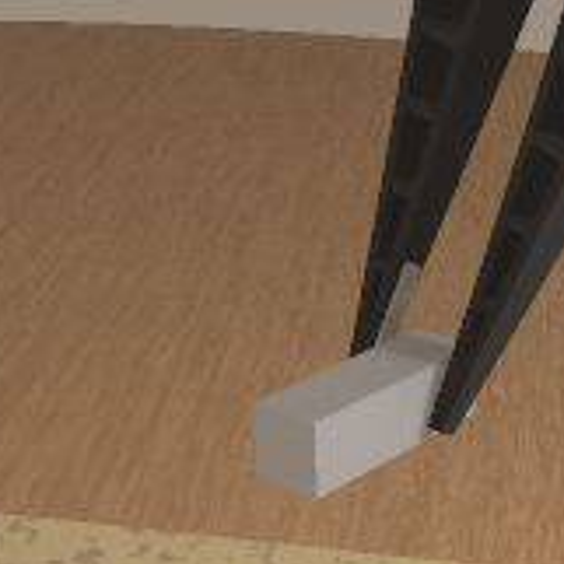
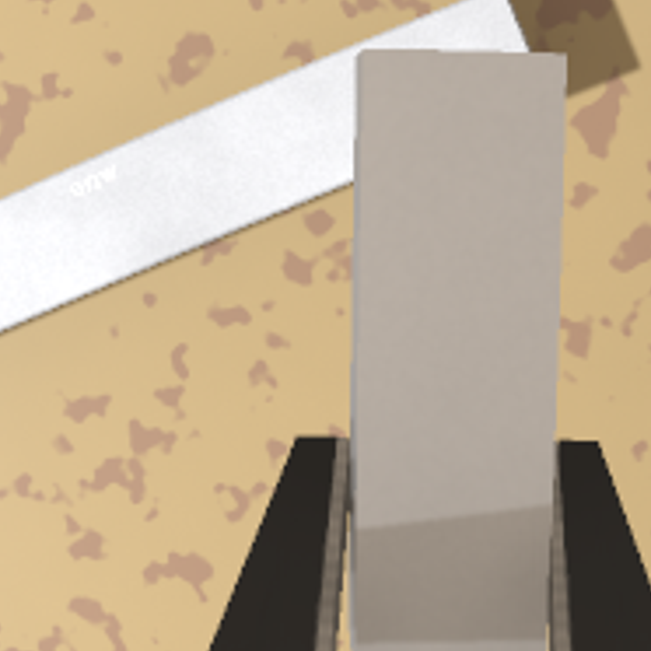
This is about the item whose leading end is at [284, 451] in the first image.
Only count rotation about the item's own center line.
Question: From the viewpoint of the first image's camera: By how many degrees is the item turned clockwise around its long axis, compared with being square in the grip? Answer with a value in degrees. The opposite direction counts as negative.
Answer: -6
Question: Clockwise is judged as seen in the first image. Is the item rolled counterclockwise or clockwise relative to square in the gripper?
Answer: Counterclockwise
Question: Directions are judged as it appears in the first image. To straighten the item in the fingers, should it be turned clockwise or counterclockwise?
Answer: Clockwise
